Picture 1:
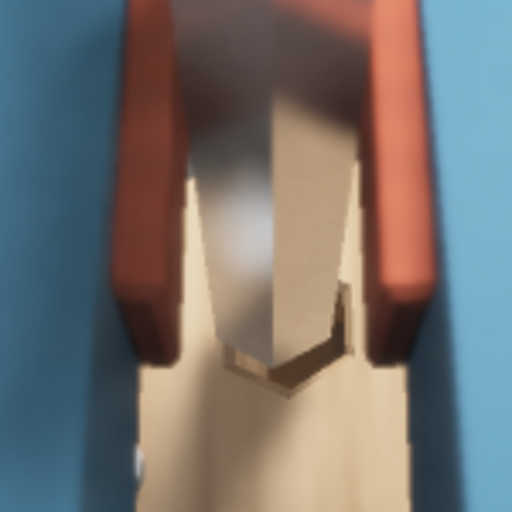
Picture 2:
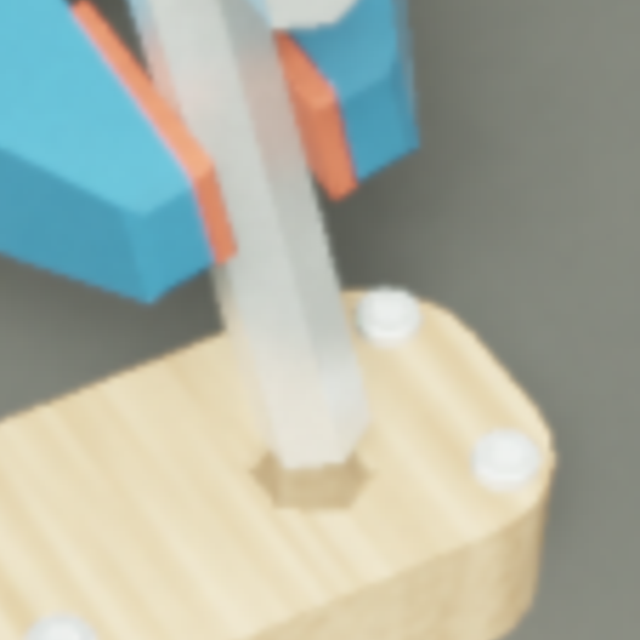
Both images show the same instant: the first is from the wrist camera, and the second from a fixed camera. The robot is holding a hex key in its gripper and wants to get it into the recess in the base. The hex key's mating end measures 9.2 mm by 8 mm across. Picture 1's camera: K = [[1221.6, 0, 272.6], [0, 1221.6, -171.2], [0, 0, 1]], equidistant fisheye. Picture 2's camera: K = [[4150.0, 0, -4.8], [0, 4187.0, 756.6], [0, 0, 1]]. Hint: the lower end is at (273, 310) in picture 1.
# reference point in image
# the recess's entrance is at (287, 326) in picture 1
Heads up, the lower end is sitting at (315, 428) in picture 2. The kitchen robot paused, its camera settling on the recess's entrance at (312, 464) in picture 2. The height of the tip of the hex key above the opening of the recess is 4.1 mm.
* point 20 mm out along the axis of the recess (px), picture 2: (322, 284)

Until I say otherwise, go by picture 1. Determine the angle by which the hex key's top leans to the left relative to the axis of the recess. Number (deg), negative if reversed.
-13

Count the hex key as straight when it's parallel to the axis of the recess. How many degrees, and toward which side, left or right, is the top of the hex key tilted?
13 degrees, right
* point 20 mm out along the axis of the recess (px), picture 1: (212, 226)

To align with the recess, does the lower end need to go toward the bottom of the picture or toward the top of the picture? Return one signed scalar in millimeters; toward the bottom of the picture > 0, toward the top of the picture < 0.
0.0
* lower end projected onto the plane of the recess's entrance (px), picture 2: (313, 464)
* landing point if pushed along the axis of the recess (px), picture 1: (285, 326)

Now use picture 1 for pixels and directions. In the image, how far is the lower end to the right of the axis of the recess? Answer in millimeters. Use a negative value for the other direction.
-0.1
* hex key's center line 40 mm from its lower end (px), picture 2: (222, 93)
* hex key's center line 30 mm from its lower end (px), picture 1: (273, 118)

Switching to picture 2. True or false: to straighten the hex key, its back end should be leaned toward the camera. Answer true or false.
false

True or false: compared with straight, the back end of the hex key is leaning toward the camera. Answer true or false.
true
